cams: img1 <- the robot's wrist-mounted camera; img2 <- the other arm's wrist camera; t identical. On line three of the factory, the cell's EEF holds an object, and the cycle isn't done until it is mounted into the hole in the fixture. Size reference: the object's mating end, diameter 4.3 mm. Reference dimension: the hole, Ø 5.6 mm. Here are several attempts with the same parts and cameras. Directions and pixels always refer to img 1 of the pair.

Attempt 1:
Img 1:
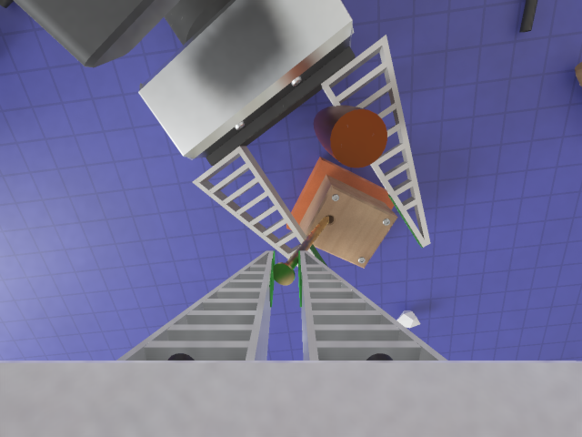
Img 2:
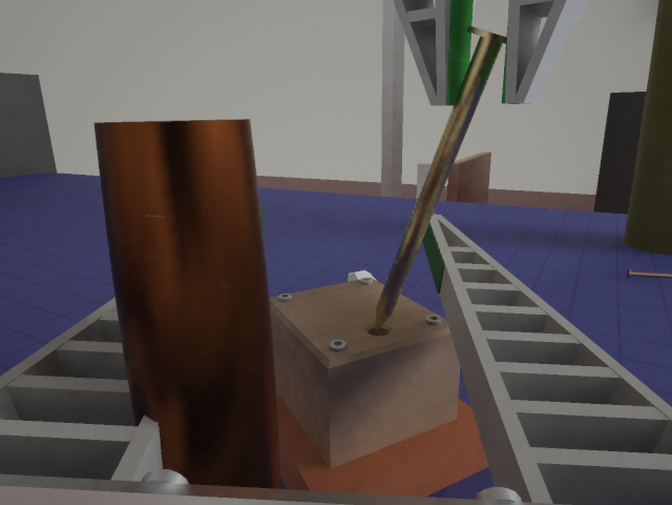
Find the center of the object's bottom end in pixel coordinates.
(328, 216)
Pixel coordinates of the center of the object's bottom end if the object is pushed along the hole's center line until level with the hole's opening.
(328, 216)
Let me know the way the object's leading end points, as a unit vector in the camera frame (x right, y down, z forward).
[0.36, -0.32, 0.88]
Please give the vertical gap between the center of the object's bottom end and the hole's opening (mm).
1.2

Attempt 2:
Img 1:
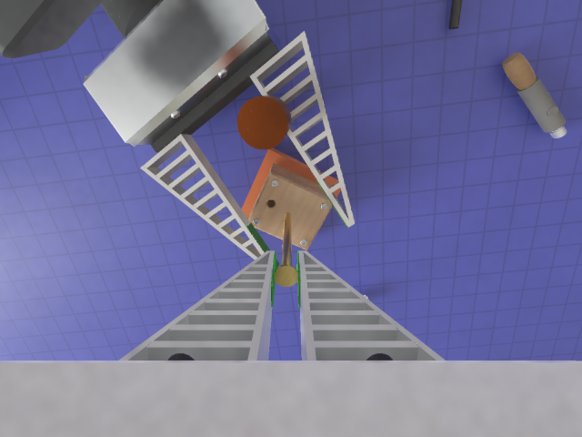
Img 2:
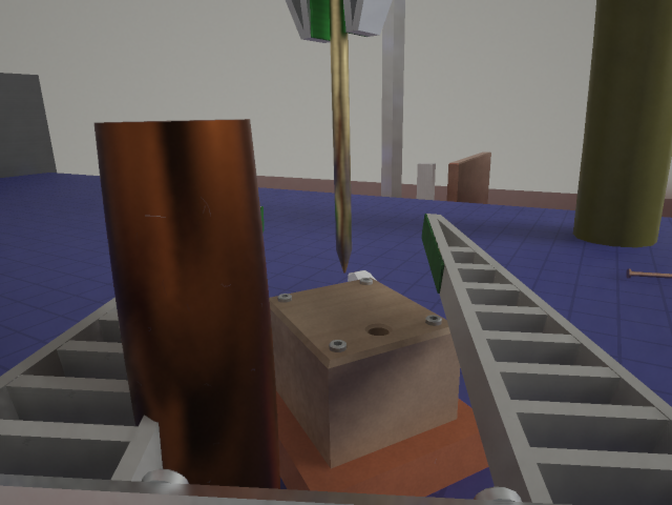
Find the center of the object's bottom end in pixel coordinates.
(288, 212)
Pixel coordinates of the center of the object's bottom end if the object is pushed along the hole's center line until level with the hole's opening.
(288, 205)
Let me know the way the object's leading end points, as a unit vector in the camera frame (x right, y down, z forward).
[0.00, -0.36, 0.93]
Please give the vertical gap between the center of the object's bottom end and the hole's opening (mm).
13.6

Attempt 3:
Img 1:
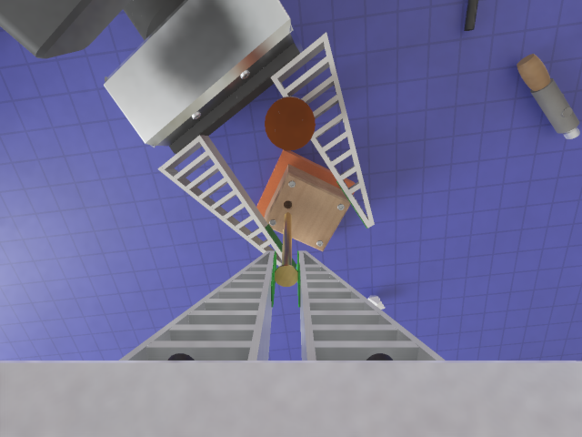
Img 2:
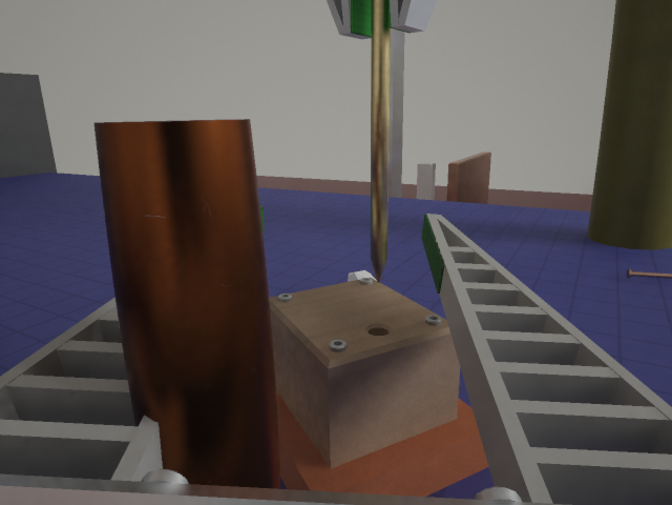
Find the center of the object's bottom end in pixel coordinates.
(288, 212)
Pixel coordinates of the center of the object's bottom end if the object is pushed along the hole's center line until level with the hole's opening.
(288, 205)
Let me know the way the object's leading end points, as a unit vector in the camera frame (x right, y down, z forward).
[0.00, -0.36, 0.93]
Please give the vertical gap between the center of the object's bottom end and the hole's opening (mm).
13.2

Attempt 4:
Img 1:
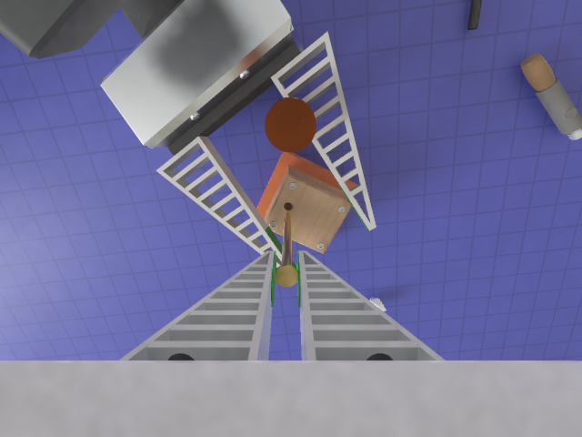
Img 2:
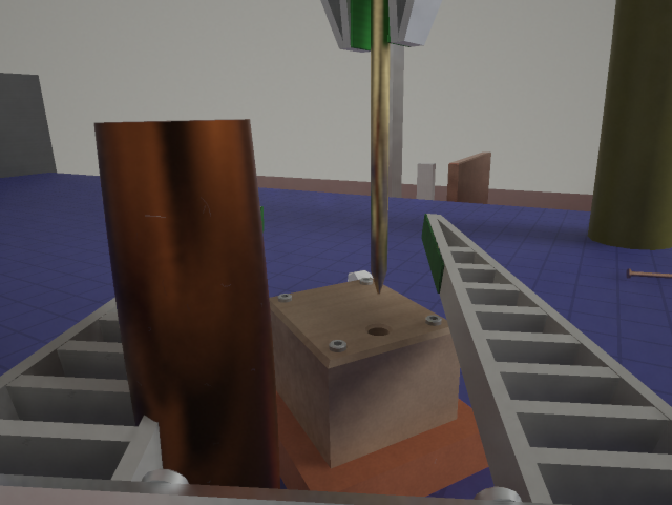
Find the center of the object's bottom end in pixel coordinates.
(288, 212)
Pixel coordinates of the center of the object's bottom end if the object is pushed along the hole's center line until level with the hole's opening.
(288, 207)
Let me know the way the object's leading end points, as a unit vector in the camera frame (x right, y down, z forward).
[0.00, -0.36, 0.93]
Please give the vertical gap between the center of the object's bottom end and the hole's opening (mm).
10.2

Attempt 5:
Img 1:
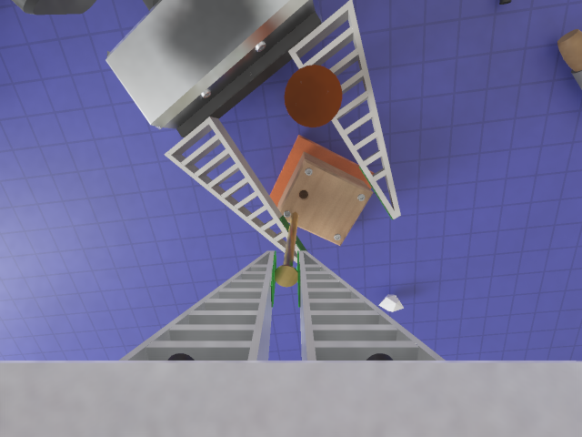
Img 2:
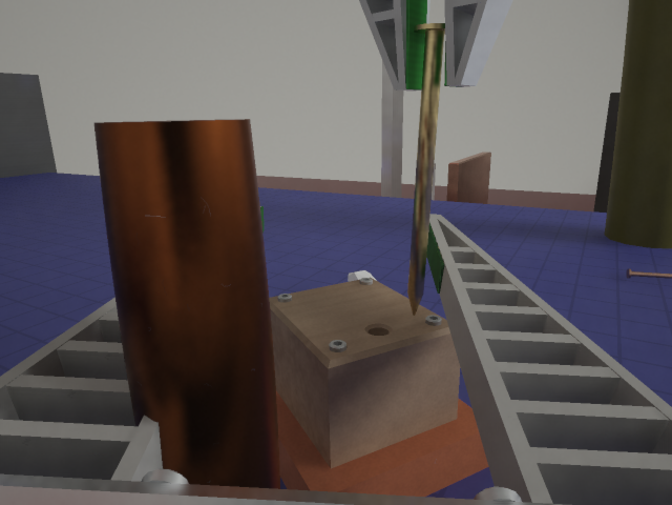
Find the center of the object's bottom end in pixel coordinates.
(295, 212)
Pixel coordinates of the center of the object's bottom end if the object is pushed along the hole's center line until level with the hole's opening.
(295, 211)
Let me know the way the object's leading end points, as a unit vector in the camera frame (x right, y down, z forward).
[0.06, -0.37, 0.93]
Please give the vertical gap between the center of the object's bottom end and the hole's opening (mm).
1.5

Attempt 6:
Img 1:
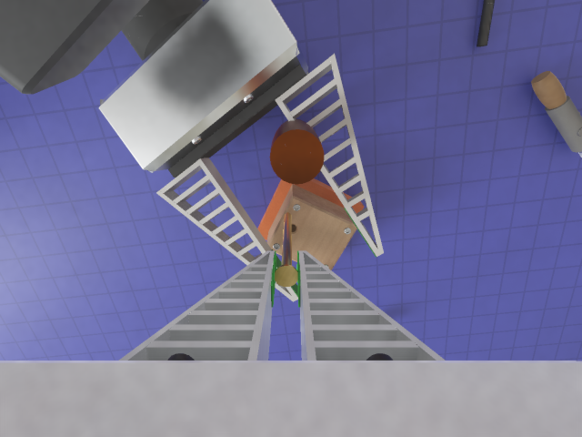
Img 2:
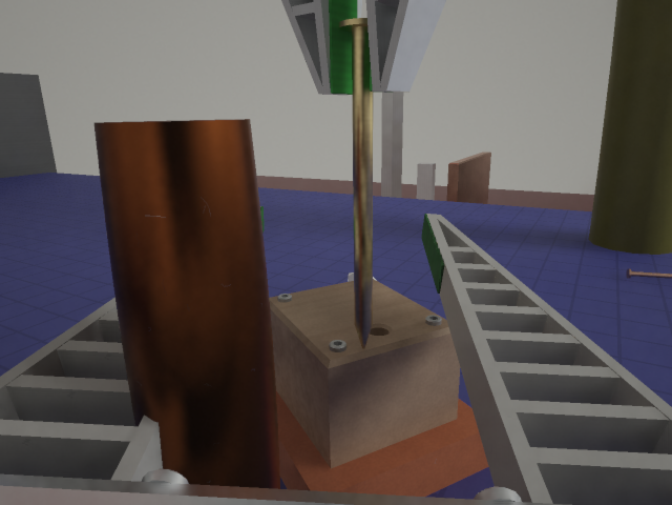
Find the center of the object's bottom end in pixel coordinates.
(288, 212)
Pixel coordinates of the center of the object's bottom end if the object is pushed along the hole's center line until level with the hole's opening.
(288, 212)
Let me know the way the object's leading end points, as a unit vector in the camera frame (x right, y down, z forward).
[0.00, -0.36, 0.93]
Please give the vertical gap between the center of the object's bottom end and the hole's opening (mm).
0.2
